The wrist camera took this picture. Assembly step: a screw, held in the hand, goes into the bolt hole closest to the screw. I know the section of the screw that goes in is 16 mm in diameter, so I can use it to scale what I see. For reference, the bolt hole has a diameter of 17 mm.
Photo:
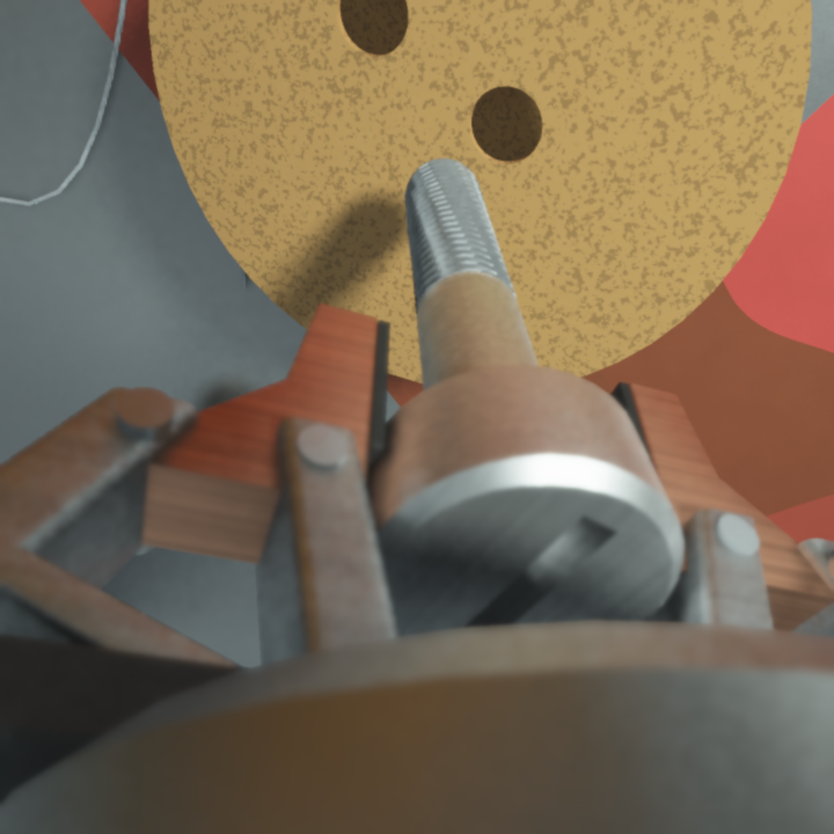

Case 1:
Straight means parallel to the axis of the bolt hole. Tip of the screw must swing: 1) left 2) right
2
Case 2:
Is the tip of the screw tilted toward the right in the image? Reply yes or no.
no
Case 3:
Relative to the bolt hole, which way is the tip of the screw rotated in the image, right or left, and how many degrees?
Left, 21 degrees
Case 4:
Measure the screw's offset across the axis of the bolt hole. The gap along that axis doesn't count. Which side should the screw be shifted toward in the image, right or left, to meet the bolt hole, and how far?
Right, 7 mm
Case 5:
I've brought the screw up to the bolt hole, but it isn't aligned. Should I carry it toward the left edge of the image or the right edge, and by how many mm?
The right edge, 7 mm
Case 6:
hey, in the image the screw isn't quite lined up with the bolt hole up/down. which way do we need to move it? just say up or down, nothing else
up
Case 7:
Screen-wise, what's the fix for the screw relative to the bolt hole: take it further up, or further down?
Take it further up on the screen.
